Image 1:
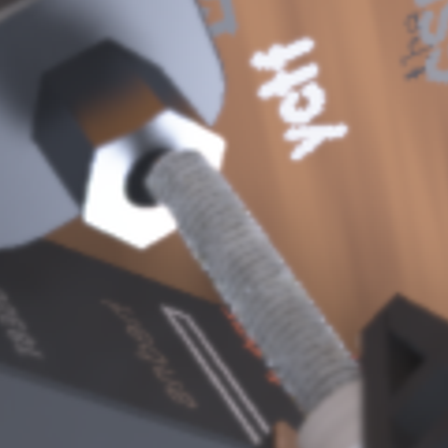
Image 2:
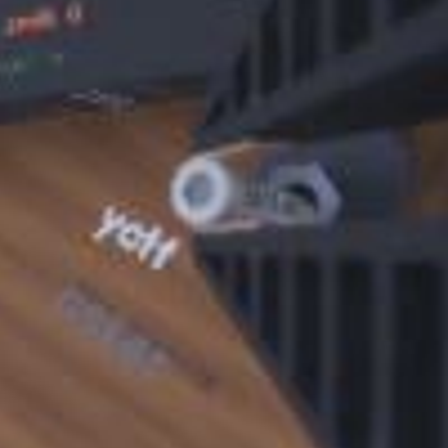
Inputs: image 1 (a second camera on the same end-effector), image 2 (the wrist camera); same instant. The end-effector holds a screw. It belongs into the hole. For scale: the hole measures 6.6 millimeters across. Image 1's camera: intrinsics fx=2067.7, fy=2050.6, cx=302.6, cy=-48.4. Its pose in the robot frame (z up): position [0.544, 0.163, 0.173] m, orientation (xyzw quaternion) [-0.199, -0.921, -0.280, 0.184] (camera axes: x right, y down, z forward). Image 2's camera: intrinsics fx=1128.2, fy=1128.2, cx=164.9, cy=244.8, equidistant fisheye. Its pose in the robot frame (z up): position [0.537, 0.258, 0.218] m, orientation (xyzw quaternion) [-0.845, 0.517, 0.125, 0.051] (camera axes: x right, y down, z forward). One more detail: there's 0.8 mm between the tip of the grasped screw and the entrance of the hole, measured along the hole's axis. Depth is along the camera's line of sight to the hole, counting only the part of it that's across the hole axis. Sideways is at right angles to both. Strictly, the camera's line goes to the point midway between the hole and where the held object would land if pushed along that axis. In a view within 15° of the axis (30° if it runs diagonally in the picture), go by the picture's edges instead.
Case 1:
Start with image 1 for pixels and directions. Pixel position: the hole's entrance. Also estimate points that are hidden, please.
(155, 180)
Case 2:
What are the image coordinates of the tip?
(176, 168)
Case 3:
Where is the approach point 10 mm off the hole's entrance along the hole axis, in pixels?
(202, 242)
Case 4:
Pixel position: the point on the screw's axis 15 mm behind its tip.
(262, 292)
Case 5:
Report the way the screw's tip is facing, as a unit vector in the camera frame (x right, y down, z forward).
[-0.51, -0.63, 0.58]
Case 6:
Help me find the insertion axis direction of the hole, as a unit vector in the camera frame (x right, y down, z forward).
[-0.45, -0.44, 0.78]
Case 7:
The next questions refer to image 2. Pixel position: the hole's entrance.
(299, 202)
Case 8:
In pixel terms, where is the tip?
(296, 215)
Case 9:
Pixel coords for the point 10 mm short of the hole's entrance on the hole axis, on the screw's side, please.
(289, 202)
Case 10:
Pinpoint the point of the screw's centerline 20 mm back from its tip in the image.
(243, 201)
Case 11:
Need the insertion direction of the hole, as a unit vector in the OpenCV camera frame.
[0.26, -0.04, 0.96]
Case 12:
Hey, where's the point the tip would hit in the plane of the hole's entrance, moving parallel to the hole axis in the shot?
(297, 214)
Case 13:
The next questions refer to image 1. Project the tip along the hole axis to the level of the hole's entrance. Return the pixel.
(172, 163)
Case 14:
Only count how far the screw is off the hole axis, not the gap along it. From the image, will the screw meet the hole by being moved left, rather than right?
Yes
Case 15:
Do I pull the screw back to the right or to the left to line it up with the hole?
left
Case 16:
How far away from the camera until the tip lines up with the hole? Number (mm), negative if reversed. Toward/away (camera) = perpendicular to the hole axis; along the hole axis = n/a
+0.3
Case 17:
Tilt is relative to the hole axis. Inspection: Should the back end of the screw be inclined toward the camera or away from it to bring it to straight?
The back end should be inclined 15.8° toward the camera.
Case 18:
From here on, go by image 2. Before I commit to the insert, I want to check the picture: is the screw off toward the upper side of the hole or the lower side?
It's off toward the lower side in the picture.
